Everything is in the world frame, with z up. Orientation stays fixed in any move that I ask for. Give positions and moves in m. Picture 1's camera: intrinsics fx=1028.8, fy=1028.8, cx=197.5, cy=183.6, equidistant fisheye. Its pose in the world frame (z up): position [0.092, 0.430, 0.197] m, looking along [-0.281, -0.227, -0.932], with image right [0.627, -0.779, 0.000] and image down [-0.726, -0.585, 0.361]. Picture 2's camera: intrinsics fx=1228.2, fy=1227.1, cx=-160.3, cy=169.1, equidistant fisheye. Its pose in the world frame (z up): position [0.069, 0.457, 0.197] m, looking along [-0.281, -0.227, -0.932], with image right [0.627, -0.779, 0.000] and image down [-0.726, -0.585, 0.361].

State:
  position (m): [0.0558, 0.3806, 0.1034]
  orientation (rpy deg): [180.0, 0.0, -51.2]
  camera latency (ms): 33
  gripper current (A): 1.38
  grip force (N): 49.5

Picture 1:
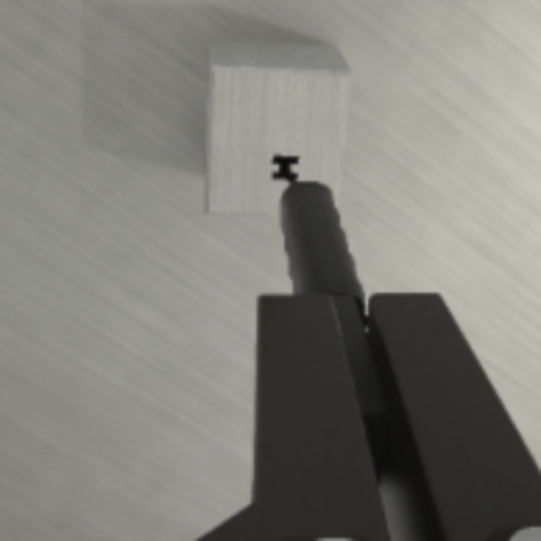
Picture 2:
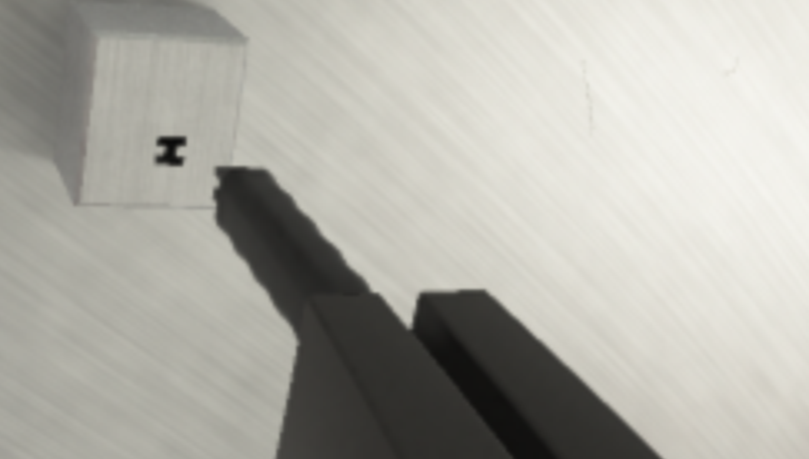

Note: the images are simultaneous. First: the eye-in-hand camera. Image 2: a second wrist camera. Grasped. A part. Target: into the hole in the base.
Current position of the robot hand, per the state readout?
[0.0558, 0.3806, 0.1034]

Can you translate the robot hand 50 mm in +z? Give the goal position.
[0.0558, 0.3806, 0.1534]
